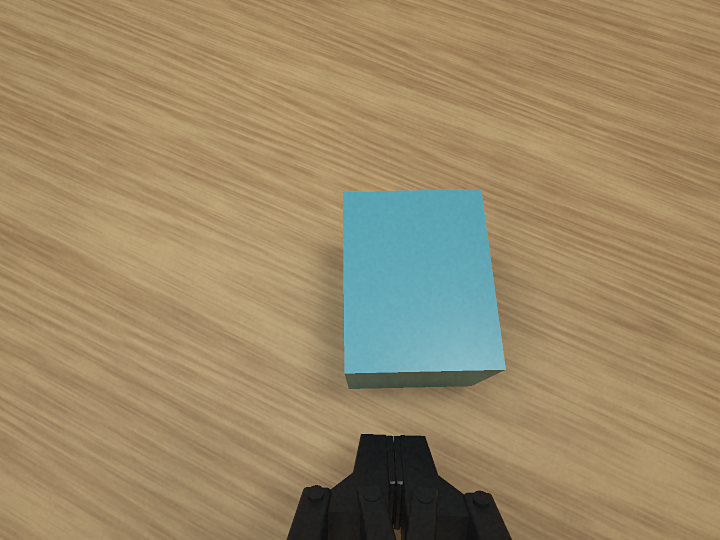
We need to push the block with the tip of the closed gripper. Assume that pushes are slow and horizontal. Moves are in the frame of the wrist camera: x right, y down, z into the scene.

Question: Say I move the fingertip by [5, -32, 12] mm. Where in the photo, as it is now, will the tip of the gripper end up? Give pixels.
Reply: [403, 353]

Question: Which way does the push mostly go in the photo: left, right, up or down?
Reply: up

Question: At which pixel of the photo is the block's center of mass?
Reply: [411, 295]

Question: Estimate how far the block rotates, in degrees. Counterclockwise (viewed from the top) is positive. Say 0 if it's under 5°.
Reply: 0
